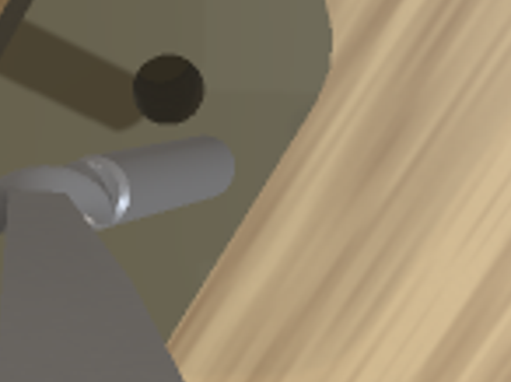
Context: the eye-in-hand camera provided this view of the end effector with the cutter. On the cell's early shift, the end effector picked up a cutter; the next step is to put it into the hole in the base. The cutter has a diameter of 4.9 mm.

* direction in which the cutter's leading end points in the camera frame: [0.33, -0.12, 0.93]

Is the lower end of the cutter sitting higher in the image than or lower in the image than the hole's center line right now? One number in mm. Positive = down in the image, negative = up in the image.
3.8

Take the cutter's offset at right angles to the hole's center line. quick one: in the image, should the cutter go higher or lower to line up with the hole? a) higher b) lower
a
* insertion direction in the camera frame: [0.01, -0.32, 0.95]

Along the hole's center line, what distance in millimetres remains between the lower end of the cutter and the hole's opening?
Hard to tell from nearly end-on: about 0 to 12 mm. A side view would settle it.
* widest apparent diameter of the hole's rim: 72 px
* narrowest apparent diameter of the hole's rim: 70 px

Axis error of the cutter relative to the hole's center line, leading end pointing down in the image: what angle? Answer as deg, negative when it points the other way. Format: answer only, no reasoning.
11
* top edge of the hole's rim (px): [169, 54]
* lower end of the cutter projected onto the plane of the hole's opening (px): [198, 136]

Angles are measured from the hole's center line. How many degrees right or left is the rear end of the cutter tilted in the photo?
19° left.

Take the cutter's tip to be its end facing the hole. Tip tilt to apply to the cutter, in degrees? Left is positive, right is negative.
+19°
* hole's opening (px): [168, 90]
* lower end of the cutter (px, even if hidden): [205, 166]
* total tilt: 22°
